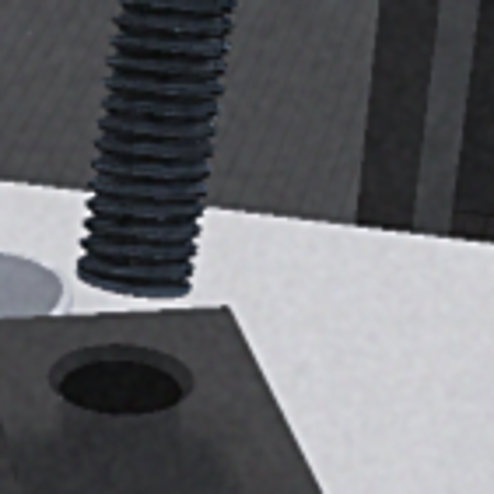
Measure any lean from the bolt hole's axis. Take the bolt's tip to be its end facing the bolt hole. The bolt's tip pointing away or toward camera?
toward
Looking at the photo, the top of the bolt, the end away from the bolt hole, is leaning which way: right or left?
right
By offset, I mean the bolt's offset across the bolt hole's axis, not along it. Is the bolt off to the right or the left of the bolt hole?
It's off to the right.
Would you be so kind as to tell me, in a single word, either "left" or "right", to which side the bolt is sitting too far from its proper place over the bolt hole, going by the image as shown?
right
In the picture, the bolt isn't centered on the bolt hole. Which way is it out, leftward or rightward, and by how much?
Rightward, 1 mm
